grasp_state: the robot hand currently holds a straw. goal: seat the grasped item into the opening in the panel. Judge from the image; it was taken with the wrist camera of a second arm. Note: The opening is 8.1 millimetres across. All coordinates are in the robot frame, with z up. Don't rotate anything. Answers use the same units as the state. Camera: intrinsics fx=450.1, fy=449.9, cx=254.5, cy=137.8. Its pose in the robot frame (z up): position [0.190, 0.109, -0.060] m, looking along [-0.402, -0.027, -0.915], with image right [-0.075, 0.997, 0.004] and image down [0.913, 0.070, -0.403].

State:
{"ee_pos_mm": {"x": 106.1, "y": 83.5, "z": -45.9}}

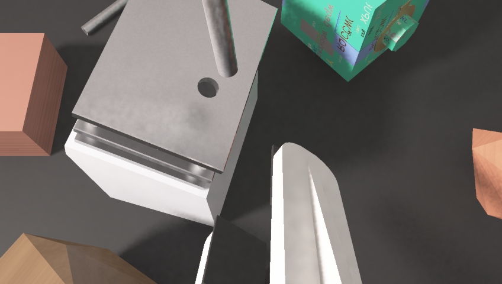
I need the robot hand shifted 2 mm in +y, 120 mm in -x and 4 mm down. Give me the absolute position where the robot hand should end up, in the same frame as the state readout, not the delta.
{"x": -13.9, "y": 85.5, "z": -49.9}
